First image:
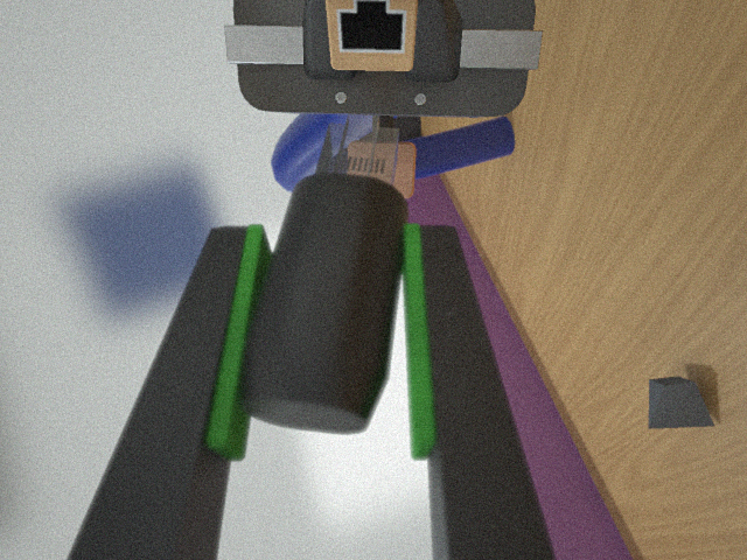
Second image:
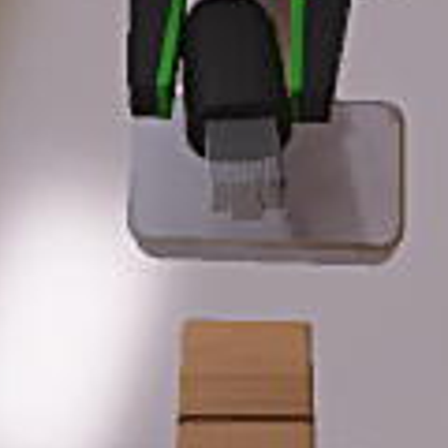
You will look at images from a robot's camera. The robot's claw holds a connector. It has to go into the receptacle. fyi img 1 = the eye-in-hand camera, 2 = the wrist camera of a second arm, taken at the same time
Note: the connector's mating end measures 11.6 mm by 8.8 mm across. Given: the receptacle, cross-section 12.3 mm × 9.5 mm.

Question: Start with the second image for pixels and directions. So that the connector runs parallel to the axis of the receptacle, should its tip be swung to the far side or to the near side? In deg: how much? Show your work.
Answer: Tip at (247,196)
30 mm back along its center line: (233,77)
If it were straight, that would be at (248,76)
The difference has a component of 0.8 px to the far side
At about 4.46 px/mm, that's 0.8 / 4.46 = 0.2 mm
Its rear end leans asin(0.2 / 30) = 0° that way
So: 0°
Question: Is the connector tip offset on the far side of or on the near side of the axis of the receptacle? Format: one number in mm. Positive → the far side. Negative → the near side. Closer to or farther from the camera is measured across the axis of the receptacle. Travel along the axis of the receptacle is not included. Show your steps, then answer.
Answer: The second image: tip at (247,196), receptacle at (246,356)
The first image: tip at (364,140), receptacle at (371,31)
Let g be the gap along the axis, d the offset away from the second image's camera, and s the offset to the right in the second image
s ≈ 0.0 mm
In the second image it looks 24.9 mm out along the axis: 0.79 g - 0.61 d = 24.9
In the first image it looks 16.4 mm out along the axis: 0.47 g - 0.88 d - 0.08 s = 16.4
Solving: g = 29.2 mm, d = -3.1 mm
So: -3.1
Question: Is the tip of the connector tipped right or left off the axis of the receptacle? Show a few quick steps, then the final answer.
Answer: Tip at (247,196)
30 mm back along its center line: (233,77)
If it were straight, that would be at (248,76)
The difference has a component of 15.5 px left
At about 5.73 px/mm, that's 15.5 / 5.73 = 2.7 mm
Its rear end leans asin(2.7 / 30) = 5° that way, so its tip points right
So: Right
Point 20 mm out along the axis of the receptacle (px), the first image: (366,92)
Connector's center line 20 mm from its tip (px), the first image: (345,230)
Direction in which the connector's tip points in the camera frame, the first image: [0.13, -0.83, 0.55]
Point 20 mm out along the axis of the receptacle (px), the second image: (247,253)
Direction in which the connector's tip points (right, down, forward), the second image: [0.08, 0.69, -0.72]
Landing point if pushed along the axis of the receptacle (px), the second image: (246,343)
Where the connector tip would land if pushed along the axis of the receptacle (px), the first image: (371,46)
